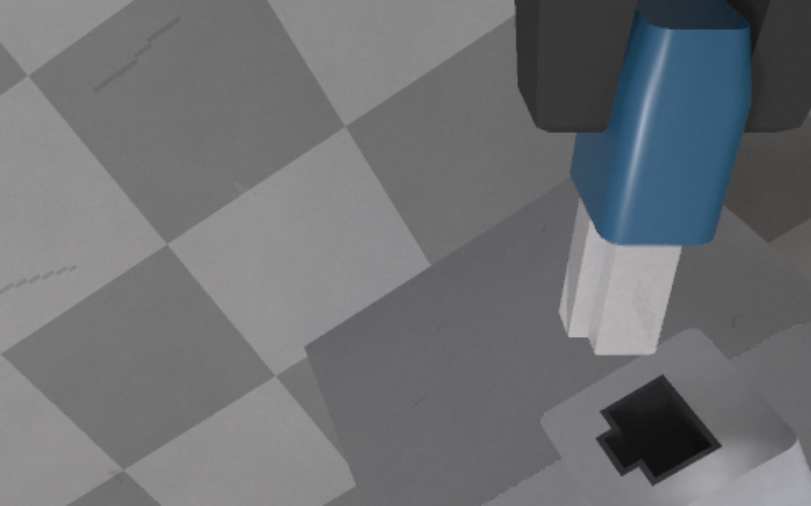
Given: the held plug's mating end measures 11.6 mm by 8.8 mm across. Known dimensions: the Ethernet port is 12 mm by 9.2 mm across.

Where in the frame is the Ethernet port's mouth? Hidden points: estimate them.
(657, 428)
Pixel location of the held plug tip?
(611, 326)
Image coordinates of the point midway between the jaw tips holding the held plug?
(651, 116)
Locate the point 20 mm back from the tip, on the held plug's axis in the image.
(647, 162)
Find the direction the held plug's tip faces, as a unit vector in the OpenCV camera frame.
[0.00, 0.80, 0.61]
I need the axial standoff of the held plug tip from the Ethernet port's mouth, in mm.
11
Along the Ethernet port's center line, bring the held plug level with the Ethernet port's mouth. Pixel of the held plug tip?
(640, 383)
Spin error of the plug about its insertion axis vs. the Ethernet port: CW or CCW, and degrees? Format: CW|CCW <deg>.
CW 12
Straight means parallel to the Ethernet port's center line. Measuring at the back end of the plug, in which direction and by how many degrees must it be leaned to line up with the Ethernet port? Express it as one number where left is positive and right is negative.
+31°
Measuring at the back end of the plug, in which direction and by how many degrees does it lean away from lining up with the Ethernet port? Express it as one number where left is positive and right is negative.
-31°
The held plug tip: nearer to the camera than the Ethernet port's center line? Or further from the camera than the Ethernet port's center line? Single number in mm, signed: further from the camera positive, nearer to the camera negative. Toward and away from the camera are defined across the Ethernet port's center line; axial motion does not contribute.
8
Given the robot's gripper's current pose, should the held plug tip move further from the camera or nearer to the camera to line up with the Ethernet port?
Nearer
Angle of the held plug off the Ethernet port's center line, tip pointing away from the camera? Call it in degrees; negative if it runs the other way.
-5
